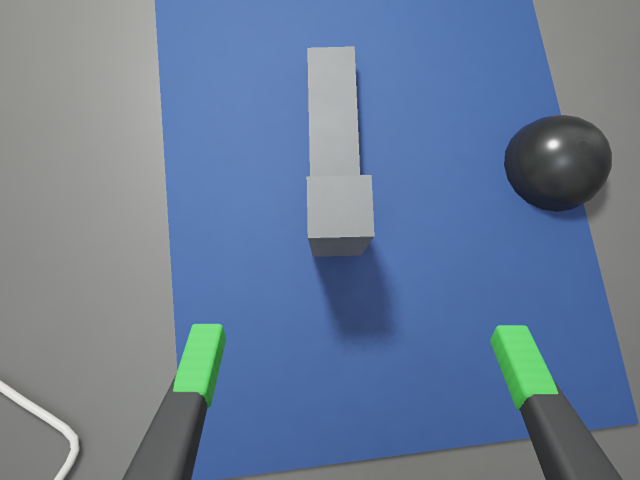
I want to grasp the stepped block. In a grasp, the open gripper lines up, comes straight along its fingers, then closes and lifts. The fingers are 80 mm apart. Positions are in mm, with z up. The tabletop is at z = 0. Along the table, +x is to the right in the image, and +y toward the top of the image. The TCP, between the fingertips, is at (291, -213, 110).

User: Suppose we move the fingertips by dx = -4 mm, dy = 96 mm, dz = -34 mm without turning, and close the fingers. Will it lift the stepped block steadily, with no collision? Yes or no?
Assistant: No

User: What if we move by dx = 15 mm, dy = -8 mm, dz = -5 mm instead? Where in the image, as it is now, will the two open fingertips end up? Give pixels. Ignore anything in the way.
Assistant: (276, 358) and (536, 360)
